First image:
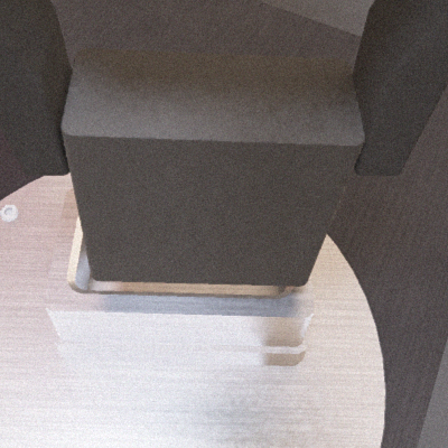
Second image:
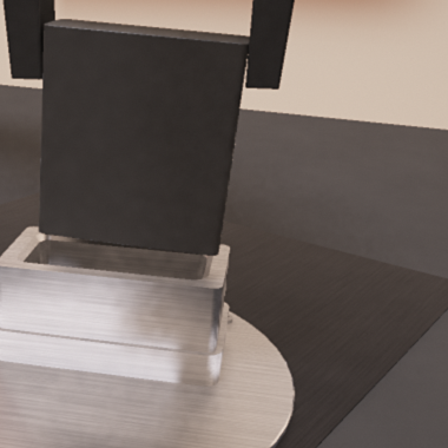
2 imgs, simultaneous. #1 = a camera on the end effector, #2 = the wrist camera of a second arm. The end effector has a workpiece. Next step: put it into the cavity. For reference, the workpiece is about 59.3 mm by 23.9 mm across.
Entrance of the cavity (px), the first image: (182, 248)
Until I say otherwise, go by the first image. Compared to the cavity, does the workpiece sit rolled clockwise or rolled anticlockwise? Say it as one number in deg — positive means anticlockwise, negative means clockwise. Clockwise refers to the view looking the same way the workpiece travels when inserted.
1
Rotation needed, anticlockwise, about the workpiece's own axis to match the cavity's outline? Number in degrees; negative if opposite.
-1
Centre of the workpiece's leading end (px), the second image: (131, 233)
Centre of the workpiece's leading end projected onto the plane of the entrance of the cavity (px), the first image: (200, 260)
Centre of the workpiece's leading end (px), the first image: (200, 244)
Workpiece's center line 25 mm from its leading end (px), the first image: (205, 196)
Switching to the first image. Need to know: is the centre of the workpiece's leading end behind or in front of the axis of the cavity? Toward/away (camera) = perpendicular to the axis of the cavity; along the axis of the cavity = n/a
In front
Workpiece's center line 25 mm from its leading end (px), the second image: (138, 158)
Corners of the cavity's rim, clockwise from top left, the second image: (41, 234), (208, 250), (201, 278), (19, 259)
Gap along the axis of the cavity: 9.7 mm
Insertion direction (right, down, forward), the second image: [-0.03, 0.88, 0.47]
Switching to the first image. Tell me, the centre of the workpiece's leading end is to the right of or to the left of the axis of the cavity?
Right
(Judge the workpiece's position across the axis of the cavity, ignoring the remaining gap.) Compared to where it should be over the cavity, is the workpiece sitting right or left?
right
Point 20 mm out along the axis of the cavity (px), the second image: (118, 198)
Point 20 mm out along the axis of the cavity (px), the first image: (180, 213)
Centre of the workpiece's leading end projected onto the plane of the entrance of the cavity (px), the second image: (130, 260)
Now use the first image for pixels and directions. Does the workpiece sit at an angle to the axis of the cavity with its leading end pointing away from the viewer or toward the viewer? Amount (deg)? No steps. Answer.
0°
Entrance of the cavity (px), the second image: (116, 254)
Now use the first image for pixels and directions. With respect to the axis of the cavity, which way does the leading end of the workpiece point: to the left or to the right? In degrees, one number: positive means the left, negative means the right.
2
